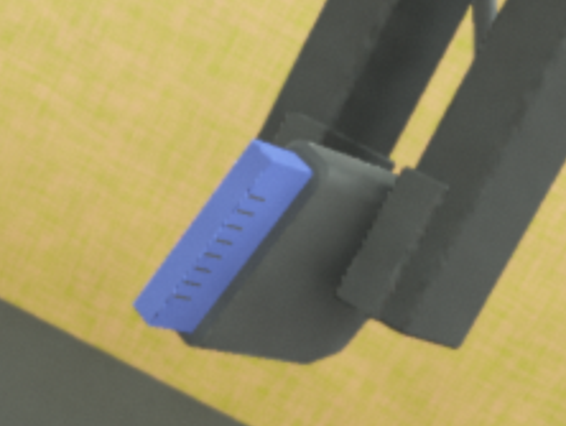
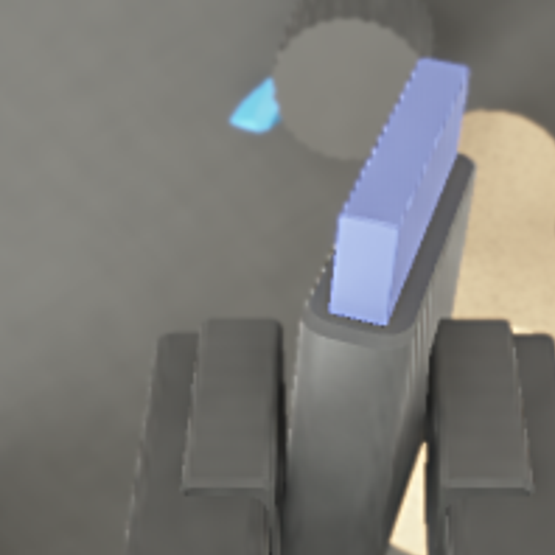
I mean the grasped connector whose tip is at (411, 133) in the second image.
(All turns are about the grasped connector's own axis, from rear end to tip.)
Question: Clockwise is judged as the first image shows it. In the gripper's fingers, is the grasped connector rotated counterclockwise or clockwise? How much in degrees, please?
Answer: clockwise, 15 degrees
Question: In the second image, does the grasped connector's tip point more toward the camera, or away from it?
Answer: toward
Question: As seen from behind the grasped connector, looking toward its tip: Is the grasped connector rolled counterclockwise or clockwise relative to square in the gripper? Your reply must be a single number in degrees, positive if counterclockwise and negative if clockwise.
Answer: 15
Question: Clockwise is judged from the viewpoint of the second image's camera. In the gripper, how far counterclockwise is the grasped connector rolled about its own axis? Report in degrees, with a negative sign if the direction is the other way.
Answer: -15
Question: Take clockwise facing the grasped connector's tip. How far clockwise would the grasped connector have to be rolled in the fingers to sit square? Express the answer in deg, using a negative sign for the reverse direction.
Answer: -15
